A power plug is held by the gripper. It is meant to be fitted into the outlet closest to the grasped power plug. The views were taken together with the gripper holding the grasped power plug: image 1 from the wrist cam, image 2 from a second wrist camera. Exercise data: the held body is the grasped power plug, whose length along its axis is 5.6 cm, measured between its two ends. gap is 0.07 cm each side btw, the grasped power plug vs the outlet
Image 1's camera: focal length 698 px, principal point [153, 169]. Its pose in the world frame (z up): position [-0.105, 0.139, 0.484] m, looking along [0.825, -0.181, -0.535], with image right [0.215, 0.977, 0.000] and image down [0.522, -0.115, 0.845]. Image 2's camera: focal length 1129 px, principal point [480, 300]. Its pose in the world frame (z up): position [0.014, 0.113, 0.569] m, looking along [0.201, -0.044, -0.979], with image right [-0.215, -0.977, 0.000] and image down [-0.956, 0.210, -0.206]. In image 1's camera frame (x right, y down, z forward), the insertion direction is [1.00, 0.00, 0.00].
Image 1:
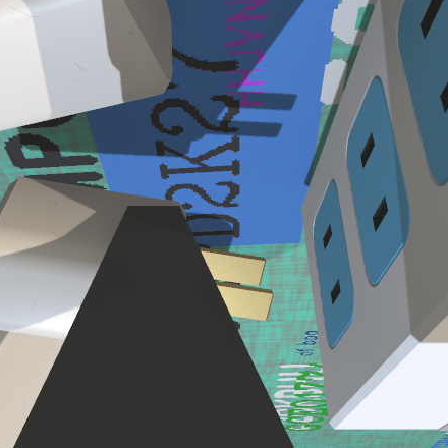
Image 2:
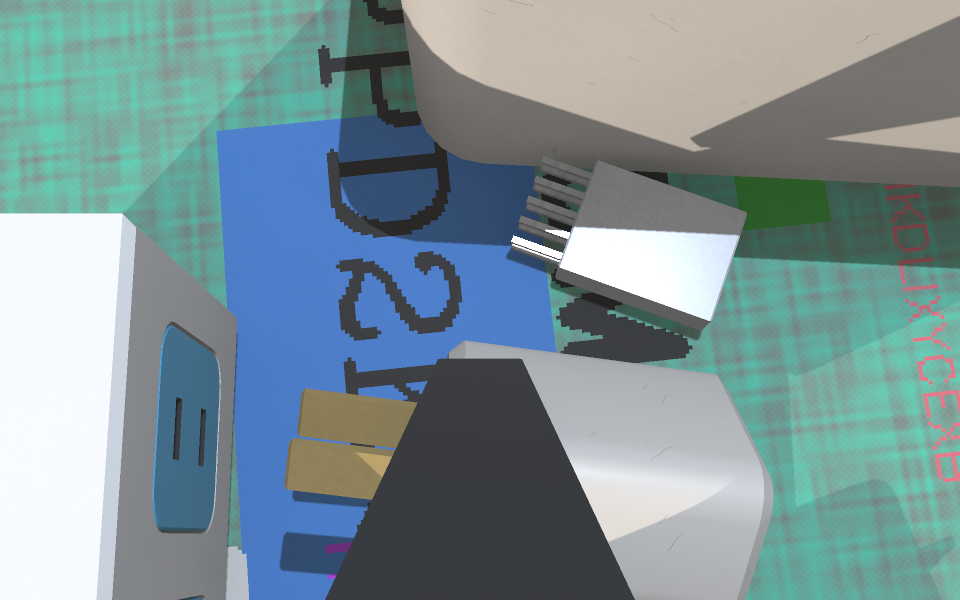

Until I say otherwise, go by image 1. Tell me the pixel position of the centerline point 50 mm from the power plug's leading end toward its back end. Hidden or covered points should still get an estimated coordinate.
[24, 250]

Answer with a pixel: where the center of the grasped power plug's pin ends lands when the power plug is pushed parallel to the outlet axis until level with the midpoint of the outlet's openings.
[336, 288]

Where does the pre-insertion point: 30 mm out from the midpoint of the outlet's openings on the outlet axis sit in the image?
[189, 263]

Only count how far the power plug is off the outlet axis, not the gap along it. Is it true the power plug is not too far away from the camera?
Yes

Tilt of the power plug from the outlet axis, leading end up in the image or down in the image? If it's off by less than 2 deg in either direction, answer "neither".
Down

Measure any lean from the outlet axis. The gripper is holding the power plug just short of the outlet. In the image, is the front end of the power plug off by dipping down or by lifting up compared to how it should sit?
down

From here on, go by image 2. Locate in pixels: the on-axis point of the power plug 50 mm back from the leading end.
[684, 485]

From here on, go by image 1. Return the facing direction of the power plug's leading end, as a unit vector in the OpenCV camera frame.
[0.99, 0.16, 0.04]

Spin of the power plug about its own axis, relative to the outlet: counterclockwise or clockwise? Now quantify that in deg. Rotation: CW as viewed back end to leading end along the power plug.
Counterclockwise, 34.8 deg

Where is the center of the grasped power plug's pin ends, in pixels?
[266, 288]

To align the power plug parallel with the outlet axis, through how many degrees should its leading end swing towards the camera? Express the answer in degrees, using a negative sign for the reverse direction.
3.4

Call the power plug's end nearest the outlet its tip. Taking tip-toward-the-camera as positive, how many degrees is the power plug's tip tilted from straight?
-3.4 degrees

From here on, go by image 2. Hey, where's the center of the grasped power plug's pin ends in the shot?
[293, 436]

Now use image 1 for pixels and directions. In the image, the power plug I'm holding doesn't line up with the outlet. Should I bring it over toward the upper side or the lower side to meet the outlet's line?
upper

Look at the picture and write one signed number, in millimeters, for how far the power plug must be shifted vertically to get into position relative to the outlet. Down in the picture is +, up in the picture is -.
-5.0 mm

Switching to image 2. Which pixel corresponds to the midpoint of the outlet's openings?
[190, 433]

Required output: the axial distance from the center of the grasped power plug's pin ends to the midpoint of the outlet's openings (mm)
14.3 mm

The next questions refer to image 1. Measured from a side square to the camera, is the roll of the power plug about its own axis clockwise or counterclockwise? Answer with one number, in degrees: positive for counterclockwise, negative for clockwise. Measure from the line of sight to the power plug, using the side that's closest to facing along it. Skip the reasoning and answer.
-30.9

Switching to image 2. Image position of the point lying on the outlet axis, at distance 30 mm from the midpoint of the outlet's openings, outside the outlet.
[422, 433]

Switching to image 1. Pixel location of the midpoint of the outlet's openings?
[331, 263]

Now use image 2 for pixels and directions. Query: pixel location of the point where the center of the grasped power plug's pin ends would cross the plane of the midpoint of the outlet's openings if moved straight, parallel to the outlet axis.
[178, 436]
